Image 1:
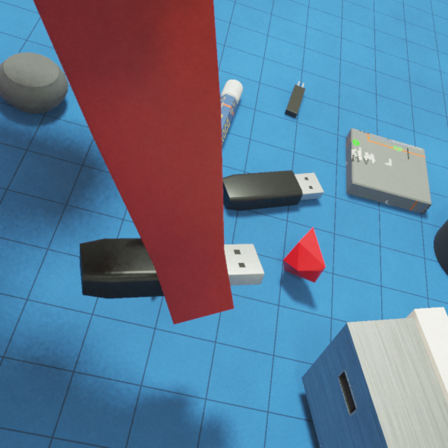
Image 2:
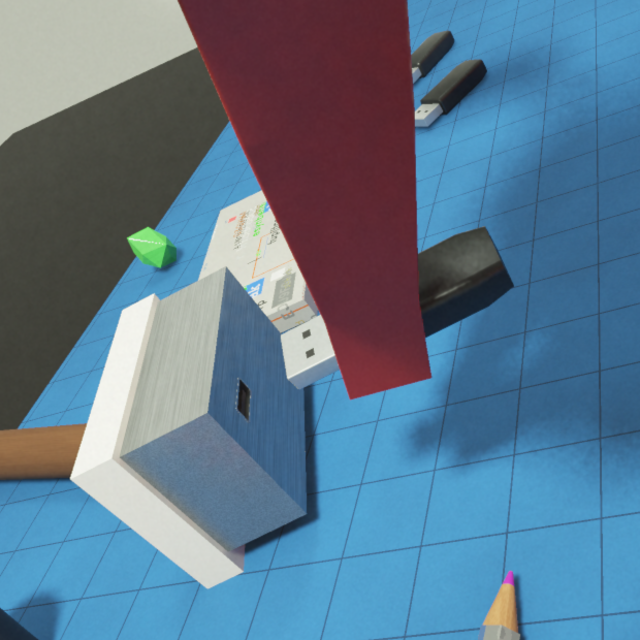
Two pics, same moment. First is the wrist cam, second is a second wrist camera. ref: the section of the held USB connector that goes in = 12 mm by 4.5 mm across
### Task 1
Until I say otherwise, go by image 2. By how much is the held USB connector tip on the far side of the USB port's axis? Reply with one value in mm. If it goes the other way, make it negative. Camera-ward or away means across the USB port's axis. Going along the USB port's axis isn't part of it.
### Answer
-39.7
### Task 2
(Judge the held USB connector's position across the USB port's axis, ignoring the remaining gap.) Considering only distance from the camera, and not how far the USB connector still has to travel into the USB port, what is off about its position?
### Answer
It is too close to the camera
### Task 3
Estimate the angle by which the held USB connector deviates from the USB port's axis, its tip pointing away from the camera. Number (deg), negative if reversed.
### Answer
0.0
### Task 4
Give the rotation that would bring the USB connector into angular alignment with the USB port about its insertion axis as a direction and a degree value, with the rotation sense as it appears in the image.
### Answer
clockwise 12.2 deg
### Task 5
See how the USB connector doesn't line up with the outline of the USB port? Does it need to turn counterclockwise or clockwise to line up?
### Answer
clockwise
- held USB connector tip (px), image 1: (257, 263)
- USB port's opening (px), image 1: (347, 392)
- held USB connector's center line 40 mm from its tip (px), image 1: (109, 268)
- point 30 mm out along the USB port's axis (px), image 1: (253, 404)
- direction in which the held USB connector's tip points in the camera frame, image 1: [0.93, -0.03, 0.36]
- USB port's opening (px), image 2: (244, 399)
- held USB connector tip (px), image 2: (289, 362)
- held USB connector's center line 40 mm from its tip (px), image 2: (468, 271)
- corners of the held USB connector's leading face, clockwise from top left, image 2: (279, 334), (291, 346), (299, 390), (286, 379)
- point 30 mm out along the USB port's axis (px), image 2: (347, 347)
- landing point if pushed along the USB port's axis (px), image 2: (167, 424)
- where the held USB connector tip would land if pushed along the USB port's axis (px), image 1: (347, 261)
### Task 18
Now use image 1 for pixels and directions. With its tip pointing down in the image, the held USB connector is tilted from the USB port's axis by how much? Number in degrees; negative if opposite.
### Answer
0.0
